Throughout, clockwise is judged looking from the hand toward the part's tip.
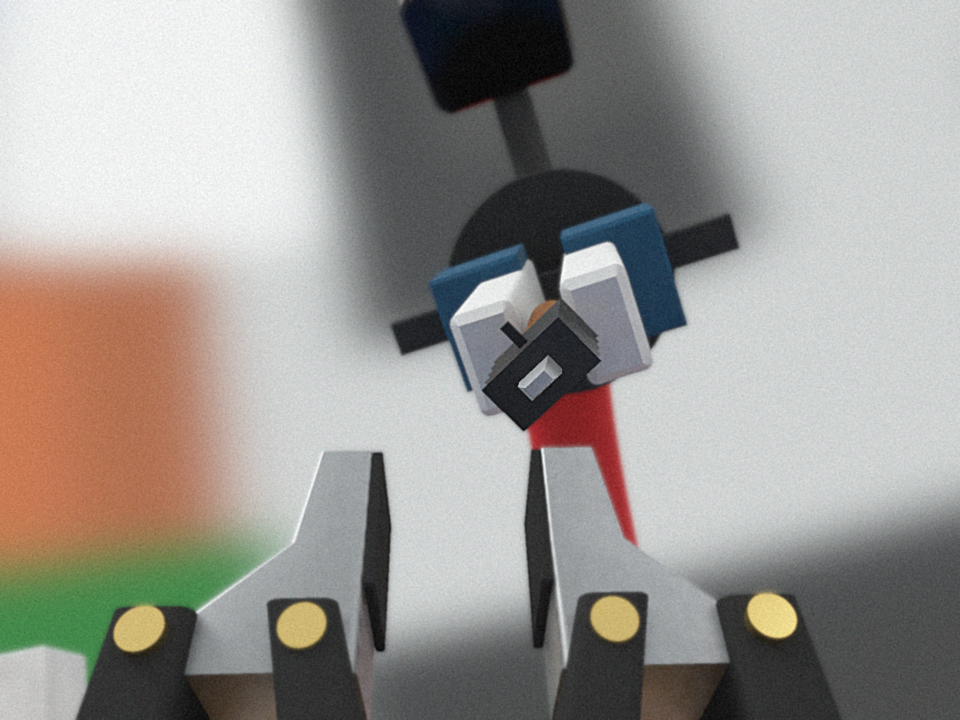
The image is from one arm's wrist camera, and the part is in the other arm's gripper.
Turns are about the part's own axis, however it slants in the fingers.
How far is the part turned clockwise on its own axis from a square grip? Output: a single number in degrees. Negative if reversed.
+26
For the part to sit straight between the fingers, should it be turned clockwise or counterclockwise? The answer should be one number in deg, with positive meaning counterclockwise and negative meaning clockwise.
+26
